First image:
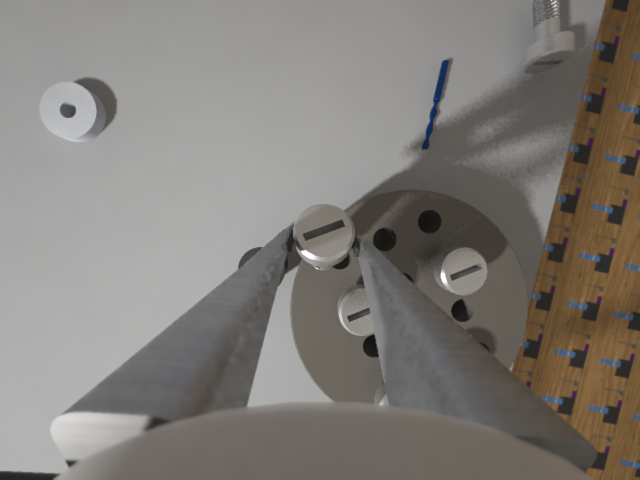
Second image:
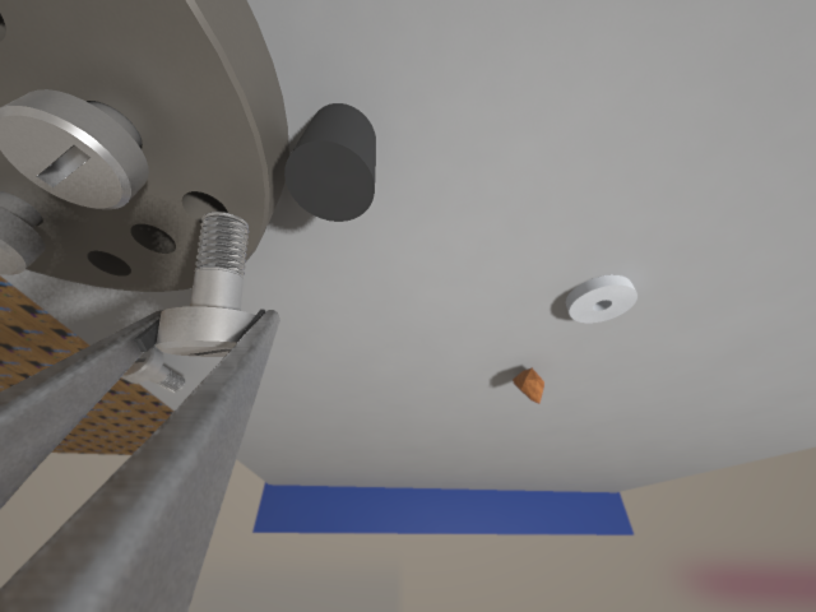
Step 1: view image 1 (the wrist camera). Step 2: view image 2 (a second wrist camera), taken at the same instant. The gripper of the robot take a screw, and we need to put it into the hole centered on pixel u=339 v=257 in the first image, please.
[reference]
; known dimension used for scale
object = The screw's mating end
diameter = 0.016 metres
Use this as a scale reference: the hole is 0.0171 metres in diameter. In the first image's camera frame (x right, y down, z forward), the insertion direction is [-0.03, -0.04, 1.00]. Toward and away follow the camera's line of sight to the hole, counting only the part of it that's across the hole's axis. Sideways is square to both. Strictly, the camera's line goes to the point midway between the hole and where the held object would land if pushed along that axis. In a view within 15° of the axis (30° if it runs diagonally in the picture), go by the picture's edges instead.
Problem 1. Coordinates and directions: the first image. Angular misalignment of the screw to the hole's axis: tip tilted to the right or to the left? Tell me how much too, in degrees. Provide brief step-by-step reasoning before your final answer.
Tip at (322, 259)
50 mm back along its center line: (324, 230)
If it were straight, that would be at (325, 271)
The difference has a component of 1.4 px to the left
At about 2.1 px/mm, that's 1.4 / 2.1 = 0.7 mm
Its back end leans asin(0.7 / 50) = 1° that way, so its tip points to the right
Answer: right, 1 degree
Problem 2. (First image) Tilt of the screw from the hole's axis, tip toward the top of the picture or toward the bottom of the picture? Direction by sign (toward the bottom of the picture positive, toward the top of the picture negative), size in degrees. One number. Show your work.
Tip at (322, 259)
50 mm back along its center line: (324, 230)
If it were straight, that would be at (325, 271)
The difference has a component of 40.5 px toward the top of the picture
At about 2.09 px/mm, that's 40.5 / 2.09 = 19.4 mm
Its back end leans asin(19.4 / 50) = 23° that way, so its tip points toward the bottom of the picture
Answer: 23
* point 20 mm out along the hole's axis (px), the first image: (342, 260)
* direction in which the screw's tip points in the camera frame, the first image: [-0.01, 0.35, 0.94]
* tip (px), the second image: (226, 222)
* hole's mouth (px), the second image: (206, 210)
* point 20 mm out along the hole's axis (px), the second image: (184, 243)
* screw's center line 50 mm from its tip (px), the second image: (211, 352)
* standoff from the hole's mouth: 9.3 mm
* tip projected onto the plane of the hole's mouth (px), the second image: (234, 207)
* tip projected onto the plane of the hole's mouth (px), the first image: (322, 257)
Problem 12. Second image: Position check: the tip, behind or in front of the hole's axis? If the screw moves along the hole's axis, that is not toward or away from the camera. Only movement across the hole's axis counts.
in front
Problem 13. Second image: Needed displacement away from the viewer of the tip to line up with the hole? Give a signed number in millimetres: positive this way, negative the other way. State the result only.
9.4
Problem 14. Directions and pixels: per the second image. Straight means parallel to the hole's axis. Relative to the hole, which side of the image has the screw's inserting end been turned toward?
Left
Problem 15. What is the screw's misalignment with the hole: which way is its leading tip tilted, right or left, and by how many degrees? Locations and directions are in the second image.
Left, 18 degrees
